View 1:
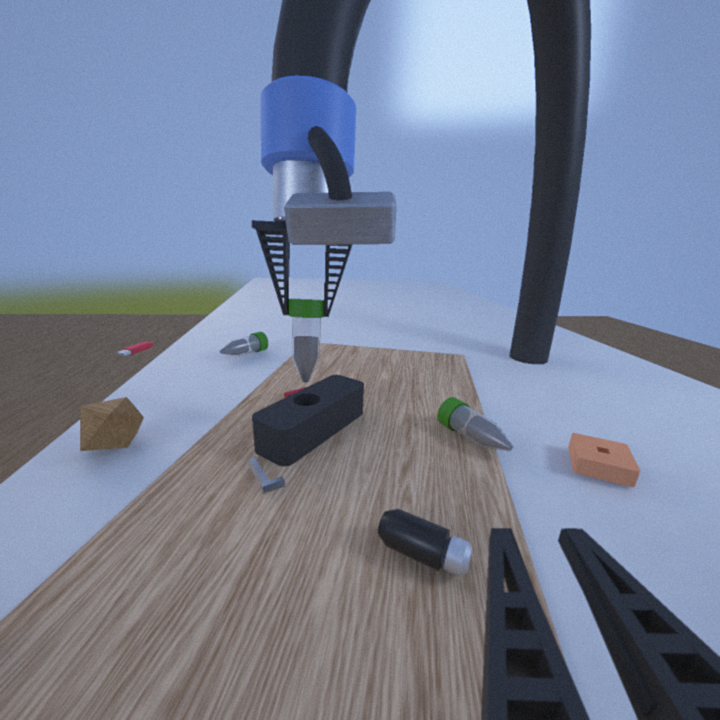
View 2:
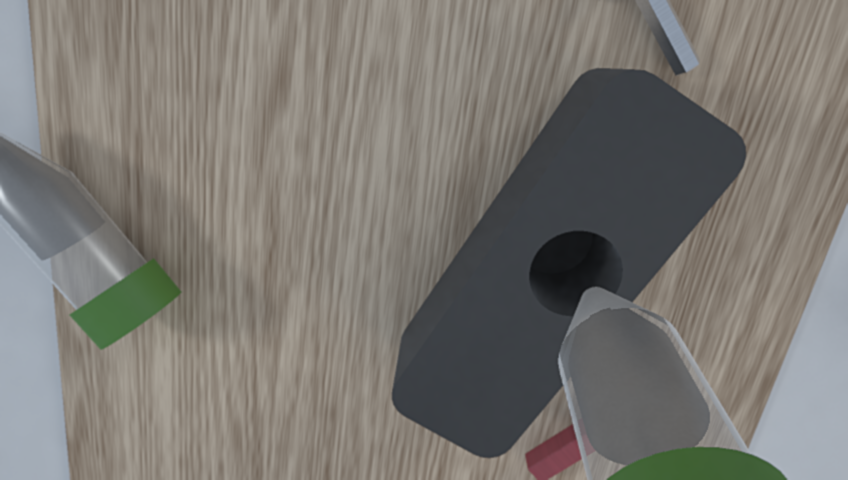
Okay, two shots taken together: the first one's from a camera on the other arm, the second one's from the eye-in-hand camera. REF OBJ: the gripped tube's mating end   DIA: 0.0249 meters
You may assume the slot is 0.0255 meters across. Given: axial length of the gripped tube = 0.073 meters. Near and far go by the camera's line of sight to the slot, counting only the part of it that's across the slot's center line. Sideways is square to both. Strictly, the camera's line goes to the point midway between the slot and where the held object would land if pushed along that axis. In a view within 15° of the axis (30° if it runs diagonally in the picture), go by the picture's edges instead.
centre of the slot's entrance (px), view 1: (306, 399)
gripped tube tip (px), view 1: (305, 382)
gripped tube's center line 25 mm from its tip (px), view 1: (305, 354)
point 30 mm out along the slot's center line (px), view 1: (306, 369)
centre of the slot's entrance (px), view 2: (575, 274)
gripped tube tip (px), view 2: (594, 298)
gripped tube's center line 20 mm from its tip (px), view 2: (616, 350)
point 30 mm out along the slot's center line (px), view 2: (605, 325)
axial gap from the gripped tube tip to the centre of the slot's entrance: 17.5 mm
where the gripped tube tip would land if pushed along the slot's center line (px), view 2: (578, 271)
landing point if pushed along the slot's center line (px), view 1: (305, 399)
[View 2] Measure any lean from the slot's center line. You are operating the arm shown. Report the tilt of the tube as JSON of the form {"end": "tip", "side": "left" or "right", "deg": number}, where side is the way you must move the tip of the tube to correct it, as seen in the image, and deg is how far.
{"end": "tip", "side": "left", "deg": 5}
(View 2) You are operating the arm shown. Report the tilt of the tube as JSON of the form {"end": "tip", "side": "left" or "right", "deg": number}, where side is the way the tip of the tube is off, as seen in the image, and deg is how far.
{"end": "tip", "side": "right", "deg": 5}
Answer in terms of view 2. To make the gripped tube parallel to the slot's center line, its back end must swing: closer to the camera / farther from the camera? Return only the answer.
closer
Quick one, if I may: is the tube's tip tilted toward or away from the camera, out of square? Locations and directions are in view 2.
Toward
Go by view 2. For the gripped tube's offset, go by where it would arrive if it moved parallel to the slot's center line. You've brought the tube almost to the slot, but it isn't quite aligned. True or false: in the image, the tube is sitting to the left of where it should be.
False
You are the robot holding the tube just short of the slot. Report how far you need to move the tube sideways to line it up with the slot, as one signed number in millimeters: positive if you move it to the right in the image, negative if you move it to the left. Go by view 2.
-1.1 mm
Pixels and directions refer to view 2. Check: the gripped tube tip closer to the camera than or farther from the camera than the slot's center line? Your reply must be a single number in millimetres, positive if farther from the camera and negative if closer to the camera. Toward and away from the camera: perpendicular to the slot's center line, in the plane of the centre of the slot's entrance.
-0.4
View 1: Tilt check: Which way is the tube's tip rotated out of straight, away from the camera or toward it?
The tip is rotated 9° toward the camera.
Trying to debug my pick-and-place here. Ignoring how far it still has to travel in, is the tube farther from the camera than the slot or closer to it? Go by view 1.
Closer
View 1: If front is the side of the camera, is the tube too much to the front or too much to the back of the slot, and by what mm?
Too much to the front, 0.8 mm.
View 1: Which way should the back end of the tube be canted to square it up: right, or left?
It should be canted left.
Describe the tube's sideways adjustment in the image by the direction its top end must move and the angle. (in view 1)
Left, 2°
